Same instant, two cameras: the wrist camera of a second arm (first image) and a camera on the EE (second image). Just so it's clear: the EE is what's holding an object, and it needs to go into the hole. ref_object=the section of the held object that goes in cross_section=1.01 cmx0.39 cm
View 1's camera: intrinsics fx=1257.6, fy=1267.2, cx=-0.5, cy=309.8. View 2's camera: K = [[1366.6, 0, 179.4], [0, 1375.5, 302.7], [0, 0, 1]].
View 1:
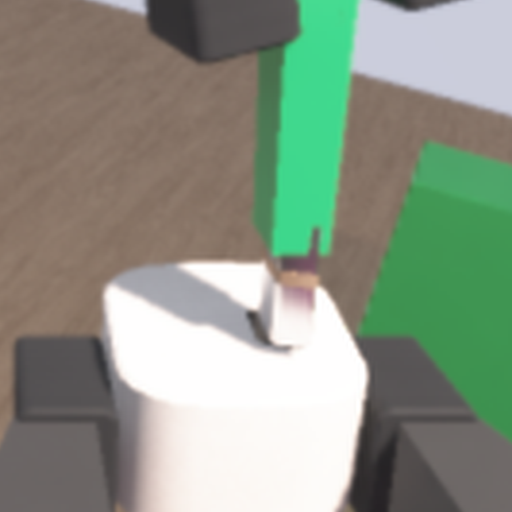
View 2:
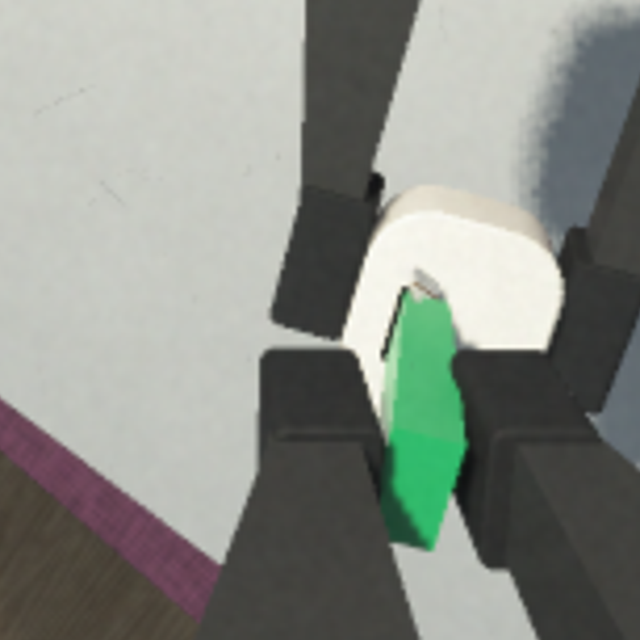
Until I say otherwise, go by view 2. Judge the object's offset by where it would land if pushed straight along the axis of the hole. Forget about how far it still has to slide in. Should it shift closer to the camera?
No
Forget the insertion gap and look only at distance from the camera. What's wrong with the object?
Too close to the camera.
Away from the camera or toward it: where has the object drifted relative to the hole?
Toward it
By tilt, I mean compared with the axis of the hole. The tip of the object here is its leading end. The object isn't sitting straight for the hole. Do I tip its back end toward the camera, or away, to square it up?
Toward
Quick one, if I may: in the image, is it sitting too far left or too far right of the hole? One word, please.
right
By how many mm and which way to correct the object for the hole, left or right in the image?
1.1 mm left
